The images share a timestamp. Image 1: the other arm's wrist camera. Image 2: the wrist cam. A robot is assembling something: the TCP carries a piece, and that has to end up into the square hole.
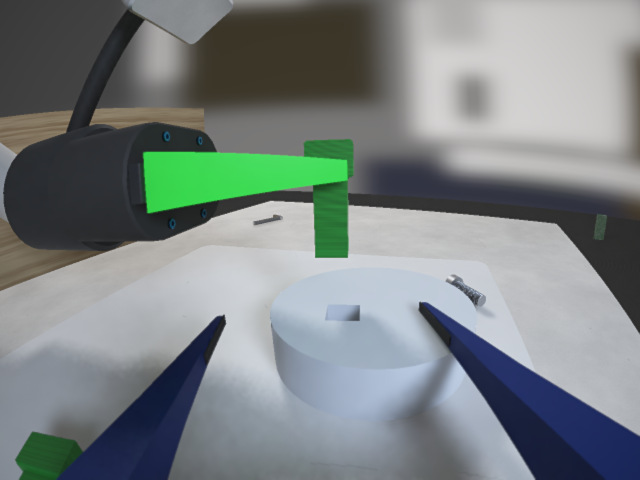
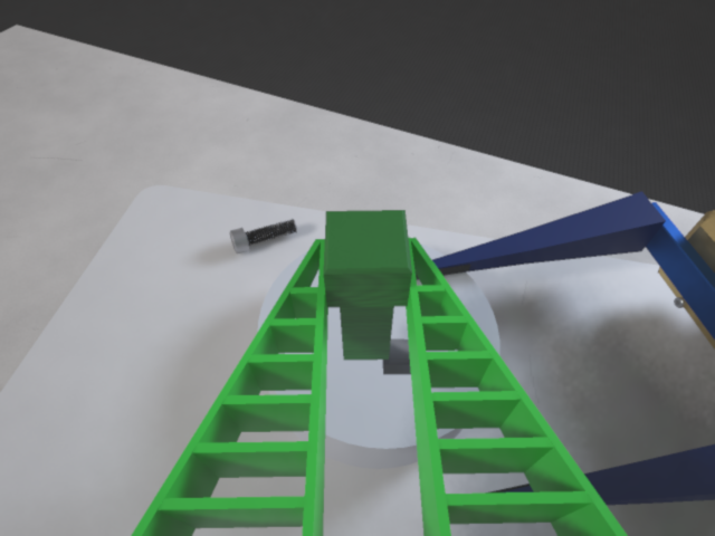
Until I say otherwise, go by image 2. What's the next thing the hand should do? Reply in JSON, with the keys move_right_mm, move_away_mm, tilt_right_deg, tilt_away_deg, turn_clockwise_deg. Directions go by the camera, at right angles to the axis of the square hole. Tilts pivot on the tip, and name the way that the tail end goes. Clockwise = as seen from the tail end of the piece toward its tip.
{"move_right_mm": 13.8, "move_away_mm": 9.0, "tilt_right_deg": 4, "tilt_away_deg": 1, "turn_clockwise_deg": 0}
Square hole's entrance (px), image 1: (343, 312)
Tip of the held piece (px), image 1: (332, 253)
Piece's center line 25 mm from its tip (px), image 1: (331, 200)
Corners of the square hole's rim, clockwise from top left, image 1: (327, 304), (359, 304), (359, 321), (324, 320)
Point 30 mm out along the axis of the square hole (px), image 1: (342, 248)
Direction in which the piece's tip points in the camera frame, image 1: [0.03, 0.98, 0.21]
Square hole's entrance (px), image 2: (401, 356)
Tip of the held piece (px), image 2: (365, 339)
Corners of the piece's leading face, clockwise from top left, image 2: (343, 321), (386, 320), (388, 359), (343, 360)
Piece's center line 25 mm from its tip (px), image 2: (366, 298)
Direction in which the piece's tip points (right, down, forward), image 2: [0.01, 0.61, 0.79]
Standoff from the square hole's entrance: 22.4 mm
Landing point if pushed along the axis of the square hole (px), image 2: (361, 368)
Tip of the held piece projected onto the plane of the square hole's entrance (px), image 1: (333, 296)
